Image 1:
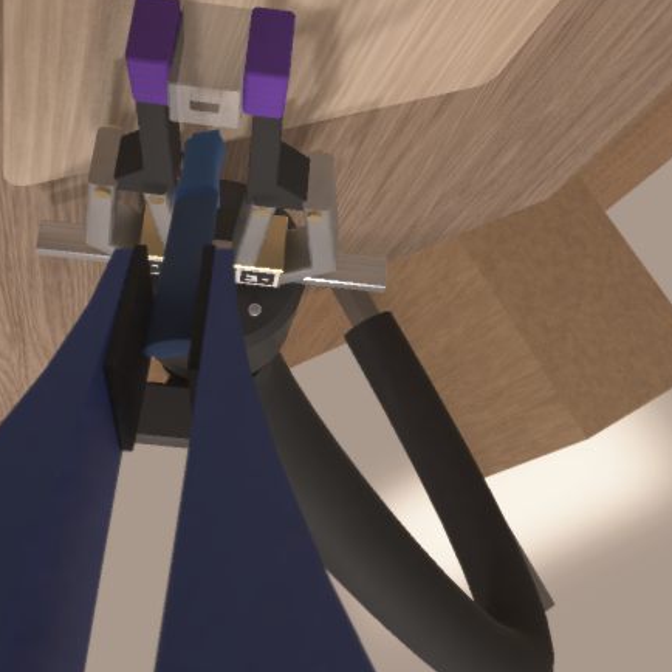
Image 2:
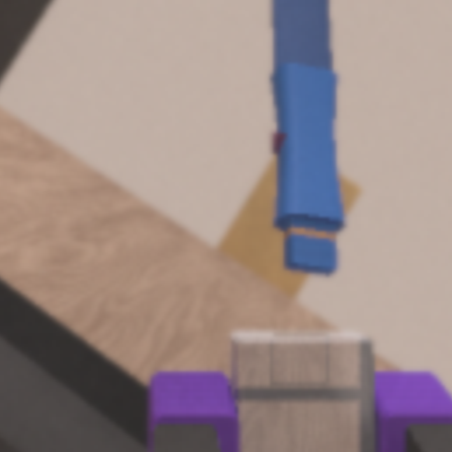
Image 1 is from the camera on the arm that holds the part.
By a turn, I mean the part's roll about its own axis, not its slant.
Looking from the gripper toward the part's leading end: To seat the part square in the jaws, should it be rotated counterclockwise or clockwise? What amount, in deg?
11 degrees clockwise
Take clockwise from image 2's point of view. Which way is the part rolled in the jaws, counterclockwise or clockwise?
Clockwise
